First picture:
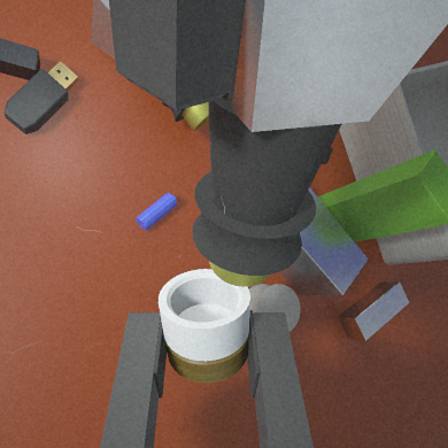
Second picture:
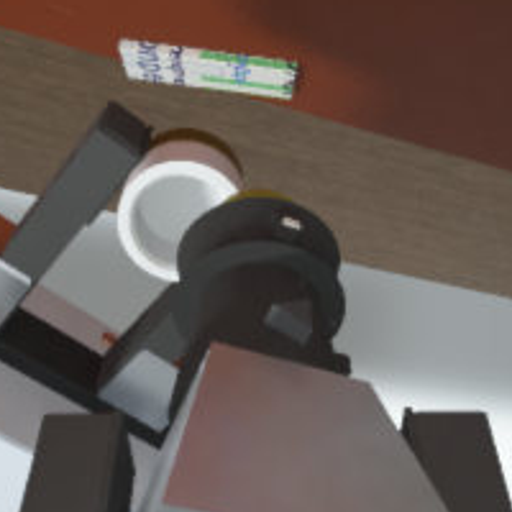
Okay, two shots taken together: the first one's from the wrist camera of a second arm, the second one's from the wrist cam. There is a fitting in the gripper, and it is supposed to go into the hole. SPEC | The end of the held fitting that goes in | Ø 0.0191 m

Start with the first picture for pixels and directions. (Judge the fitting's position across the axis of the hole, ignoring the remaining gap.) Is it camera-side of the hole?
No.

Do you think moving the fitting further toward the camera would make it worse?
No

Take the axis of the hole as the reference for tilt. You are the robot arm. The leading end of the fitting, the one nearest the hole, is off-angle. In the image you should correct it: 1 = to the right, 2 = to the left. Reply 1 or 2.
1

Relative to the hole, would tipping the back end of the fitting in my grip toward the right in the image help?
No

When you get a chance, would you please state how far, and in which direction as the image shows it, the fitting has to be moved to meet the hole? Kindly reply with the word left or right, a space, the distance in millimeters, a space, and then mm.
left 11 mm

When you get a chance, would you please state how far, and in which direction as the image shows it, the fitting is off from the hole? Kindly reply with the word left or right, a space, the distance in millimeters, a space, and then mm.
right 11 mm

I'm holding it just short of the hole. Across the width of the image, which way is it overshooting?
To the right.

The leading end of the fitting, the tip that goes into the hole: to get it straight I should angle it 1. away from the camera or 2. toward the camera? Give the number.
2

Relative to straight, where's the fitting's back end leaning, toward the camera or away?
It's leaning toward the camera.
